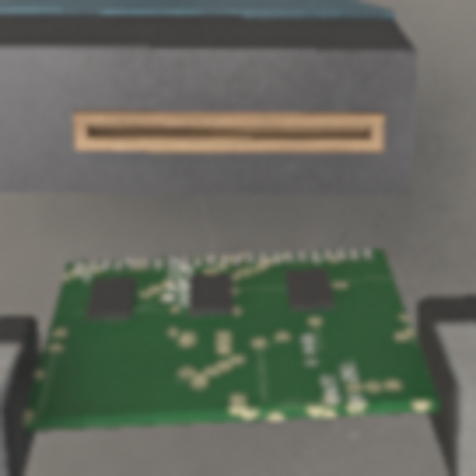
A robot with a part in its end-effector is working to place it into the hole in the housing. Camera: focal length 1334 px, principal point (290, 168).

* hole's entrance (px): (230, 133)
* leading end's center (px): (226, 259)
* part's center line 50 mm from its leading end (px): (232, 409)
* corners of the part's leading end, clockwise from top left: (70, 261), (380, 247), (380, 257), (71, 271)
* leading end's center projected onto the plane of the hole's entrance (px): (224, 196)
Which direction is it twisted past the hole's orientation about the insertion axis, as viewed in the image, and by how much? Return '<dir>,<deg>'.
counterclockwise,3
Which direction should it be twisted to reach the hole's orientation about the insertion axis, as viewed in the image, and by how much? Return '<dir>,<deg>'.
clockwise,3
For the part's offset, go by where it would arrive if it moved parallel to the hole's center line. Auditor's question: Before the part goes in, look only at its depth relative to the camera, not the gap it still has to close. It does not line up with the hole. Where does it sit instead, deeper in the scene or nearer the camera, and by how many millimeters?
Deeper in the scene, 11.5 mm
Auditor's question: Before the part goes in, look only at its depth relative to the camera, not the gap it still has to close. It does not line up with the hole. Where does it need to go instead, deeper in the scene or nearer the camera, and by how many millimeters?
Nearer the camera, 11.5 mm
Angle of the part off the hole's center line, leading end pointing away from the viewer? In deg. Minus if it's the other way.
0
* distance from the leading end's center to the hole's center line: 11.6 mm
